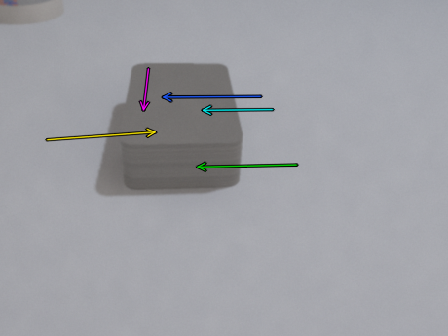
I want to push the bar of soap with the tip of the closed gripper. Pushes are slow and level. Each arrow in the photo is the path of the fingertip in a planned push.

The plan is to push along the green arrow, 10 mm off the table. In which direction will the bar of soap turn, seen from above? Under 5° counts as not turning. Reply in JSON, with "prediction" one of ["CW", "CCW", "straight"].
{"prediction": "CW"}

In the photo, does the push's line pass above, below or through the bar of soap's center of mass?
Below it

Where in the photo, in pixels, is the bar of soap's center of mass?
(181, 118)

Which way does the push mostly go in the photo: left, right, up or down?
left

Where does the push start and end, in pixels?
From (296, 164) to (197, 166)
